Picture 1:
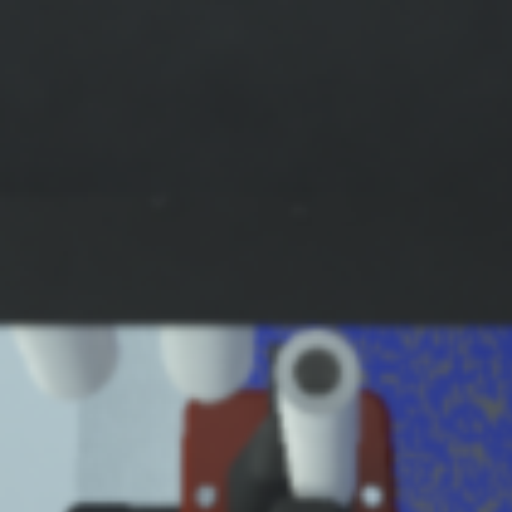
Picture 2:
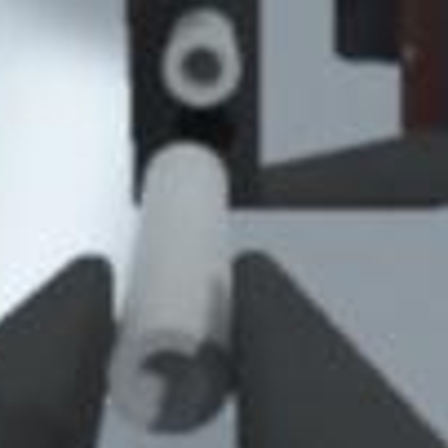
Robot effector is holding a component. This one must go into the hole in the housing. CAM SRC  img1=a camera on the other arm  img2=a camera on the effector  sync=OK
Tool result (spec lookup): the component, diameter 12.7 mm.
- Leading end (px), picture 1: (317, 371)
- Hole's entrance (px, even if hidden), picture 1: (373, 221)
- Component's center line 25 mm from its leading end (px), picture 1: (320, 418)
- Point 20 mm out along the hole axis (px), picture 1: (357, 290)
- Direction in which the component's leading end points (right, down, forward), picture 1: [-0.08, -0.60, -0.80]
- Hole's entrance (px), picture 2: (204, 130)
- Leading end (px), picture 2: (185, 182)
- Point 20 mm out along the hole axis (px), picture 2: (204, 149)
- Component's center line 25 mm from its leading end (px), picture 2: (181, 238)
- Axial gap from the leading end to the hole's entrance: 59 mm
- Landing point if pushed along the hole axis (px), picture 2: (191, 118)
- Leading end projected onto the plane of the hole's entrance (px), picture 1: (346, 199)
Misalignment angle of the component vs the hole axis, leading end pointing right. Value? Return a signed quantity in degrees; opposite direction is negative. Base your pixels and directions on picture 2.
0
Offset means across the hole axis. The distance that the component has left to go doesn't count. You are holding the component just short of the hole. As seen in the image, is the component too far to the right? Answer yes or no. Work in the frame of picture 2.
No
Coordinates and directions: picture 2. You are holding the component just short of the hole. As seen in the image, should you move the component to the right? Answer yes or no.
Yes
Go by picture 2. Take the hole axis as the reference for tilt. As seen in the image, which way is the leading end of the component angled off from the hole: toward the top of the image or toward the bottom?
top
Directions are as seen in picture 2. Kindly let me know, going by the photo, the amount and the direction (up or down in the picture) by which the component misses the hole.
Up, 3 mm
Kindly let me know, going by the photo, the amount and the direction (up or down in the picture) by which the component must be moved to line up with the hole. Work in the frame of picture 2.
Down, 3 mm
